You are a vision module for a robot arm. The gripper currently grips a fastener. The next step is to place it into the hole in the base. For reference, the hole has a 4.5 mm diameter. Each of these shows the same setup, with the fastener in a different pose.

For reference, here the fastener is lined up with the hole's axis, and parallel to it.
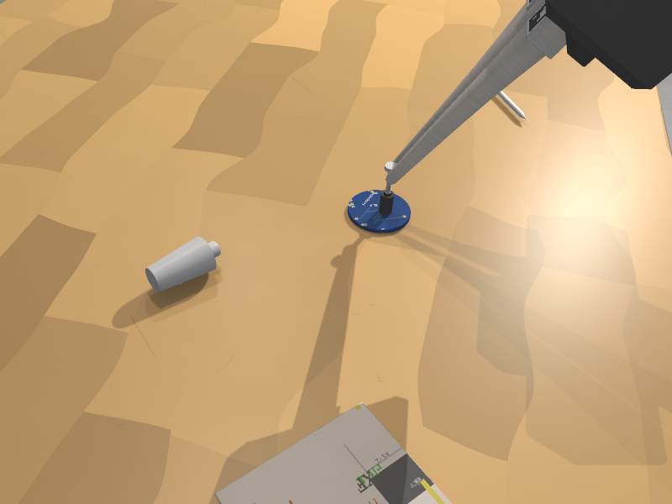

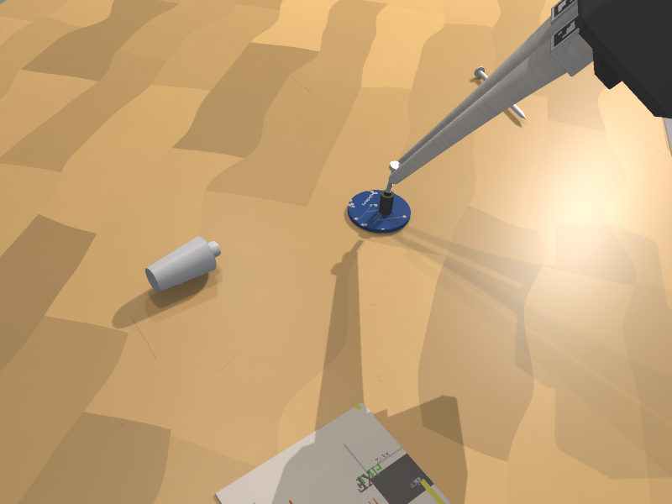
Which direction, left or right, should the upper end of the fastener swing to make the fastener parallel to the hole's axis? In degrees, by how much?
left, 8°
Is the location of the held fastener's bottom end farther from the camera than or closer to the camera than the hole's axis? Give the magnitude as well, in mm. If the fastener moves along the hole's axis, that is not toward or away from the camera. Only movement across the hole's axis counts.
closer, 2.1 mm
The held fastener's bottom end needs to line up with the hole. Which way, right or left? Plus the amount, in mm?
right, 0.1 mm
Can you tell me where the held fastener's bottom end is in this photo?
(387, 191)
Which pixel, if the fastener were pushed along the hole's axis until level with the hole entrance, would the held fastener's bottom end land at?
(387, 196)

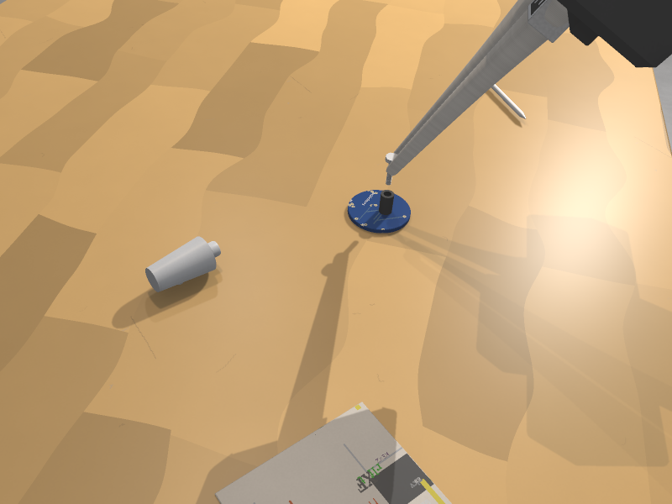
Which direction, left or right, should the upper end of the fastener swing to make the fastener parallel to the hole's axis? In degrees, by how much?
left, 1°
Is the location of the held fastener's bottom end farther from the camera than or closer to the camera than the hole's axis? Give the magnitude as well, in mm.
farther, 1.0 mm
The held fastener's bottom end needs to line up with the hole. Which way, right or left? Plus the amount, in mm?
right, 0.4 mm
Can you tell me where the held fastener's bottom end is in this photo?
(388, 183)
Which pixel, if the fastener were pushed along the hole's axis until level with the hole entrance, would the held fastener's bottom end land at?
(387, 192)

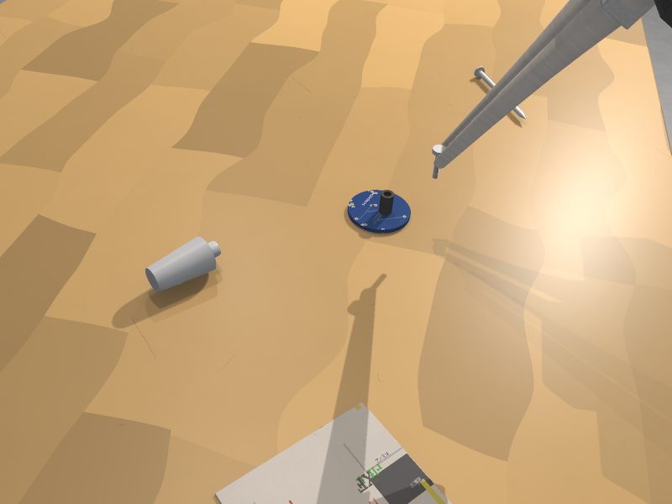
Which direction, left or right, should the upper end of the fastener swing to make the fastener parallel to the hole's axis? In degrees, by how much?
right, 2°
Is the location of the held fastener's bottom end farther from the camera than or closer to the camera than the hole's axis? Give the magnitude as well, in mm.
closer, 3.9 mm
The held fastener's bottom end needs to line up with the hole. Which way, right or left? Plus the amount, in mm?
left, 23.9 mm
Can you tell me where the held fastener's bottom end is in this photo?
(435, 177)
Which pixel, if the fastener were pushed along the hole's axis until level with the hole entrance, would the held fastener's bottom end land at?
(429, 204)

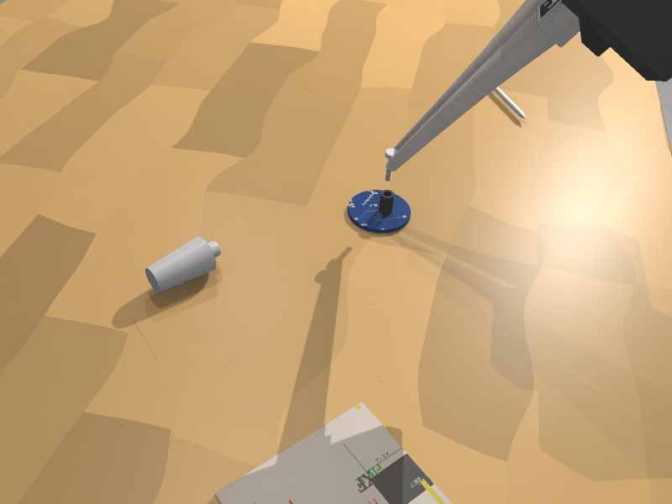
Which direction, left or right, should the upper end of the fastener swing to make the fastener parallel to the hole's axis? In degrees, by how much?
left, 2°
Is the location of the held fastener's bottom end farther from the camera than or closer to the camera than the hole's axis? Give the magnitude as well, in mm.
closer, 0.2 mm
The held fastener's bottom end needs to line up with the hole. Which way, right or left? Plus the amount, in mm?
right, 1.1 mm
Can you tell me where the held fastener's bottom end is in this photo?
(387, 179)
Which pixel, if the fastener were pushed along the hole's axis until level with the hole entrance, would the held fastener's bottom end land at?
(385, 193)
